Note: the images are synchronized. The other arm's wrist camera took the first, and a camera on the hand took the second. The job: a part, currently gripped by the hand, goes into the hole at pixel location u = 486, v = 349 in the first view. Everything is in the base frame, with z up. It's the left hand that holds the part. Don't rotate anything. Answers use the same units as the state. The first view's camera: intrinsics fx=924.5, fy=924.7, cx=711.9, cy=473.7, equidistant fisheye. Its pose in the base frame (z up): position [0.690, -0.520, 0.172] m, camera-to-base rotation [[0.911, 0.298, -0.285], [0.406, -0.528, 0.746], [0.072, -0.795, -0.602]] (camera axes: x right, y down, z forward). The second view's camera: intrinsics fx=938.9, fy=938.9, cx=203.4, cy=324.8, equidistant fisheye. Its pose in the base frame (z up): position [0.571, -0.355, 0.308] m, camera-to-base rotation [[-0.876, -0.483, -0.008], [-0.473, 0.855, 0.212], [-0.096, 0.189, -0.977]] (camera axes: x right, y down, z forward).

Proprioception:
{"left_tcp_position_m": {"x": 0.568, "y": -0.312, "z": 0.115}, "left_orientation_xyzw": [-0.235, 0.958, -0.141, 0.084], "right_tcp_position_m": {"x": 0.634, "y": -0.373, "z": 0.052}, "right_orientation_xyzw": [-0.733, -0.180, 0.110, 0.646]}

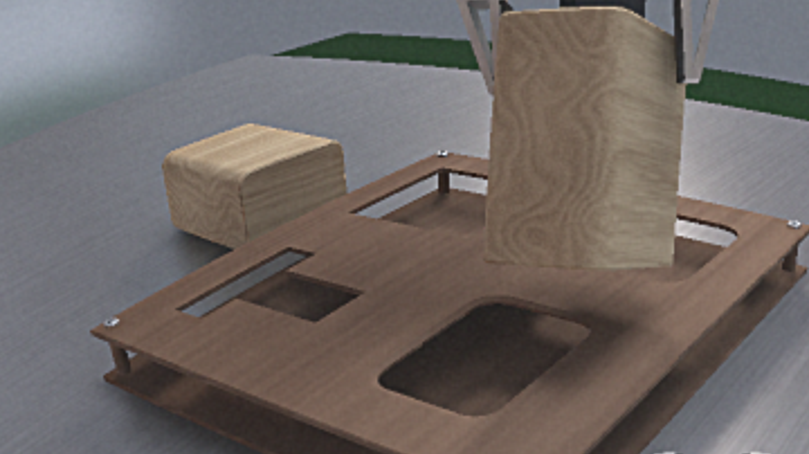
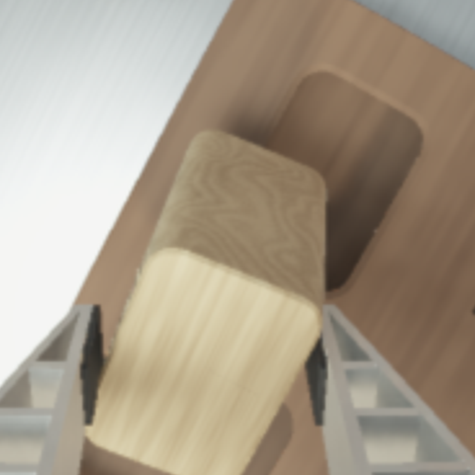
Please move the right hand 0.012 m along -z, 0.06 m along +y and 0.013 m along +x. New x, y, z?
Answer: {"x": 0.647, "y": -0.313, "z": 0.040}
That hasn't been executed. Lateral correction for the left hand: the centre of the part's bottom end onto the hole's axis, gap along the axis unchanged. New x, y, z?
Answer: {"x": 0.552, "y": -0.335, "z": 0.115}
